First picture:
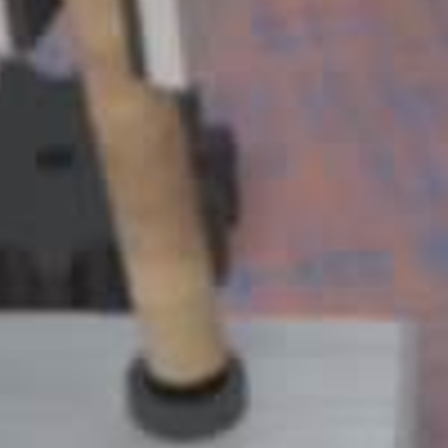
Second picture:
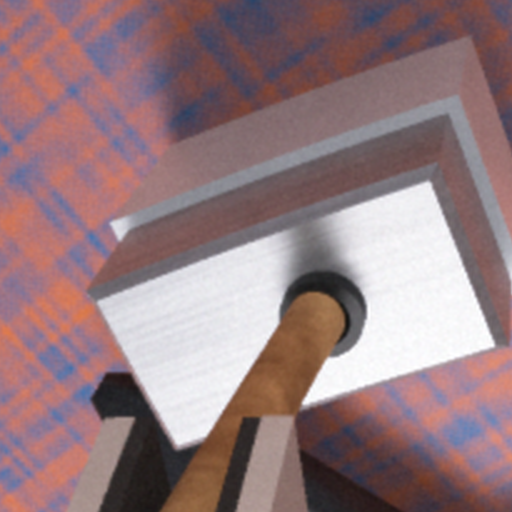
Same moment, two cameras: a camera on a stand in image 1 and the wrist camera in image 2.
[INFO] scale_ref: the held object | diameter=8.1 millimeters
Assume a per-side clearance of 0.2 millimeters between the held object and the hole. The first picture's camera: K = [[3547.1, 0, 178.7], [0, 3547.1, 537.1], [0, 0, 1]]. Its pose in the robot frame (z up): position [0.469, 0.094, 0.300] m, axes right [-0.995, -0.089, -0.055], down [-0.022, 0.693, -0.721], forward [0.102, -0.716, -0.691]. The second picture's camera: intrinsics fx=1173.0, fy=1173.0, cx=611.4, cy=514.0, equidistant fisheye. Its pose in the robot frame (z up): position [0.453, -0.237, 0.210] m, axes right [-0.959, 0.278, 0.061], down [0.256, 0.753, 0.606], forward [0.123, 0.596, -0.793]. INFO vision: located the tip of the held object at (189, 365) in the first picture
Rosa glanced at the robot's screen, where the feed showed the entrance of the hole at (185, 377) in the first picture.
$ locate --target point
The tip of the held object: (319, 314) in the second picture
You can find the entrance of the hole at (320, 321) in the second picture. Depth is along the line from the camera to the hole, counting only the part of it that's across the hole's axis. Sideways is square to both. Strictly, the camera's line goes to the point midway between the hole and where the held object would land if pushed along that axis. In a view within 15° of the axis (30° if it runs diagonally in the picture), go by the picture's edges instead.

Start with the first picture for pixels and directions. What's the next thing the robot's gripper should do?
Swing the held object's back end 7 degrees right and 4 degrees toward the camera, pivoting on its tip. Move the held object 1 mm left and 1 mm toward the camera. Then guide it straight in.

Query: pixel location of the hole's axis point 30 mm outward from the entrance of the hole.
(168, 140)

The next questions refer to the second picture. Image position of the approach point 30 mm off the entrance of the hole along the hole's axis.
(284, 439)

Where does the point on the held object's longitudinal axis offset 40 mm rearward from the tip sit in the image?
(222, 478)

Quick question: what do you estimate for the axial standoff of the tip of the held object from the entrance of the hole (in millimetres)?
1 mm

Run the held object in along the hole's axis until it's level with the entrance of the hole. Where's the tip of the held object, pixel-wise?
(319, 313)

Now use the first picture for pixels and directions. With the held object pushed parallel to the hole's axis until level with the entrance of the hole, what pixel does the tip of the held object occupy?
(190, 369)
